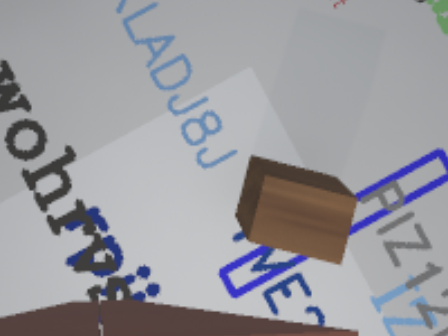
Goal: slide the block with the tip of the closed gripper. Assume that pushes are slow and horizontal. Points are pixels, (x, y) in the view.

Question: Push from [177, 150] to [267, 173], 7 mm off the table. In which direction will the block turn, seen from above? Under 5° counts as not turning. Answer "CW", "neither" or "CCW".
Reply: CW
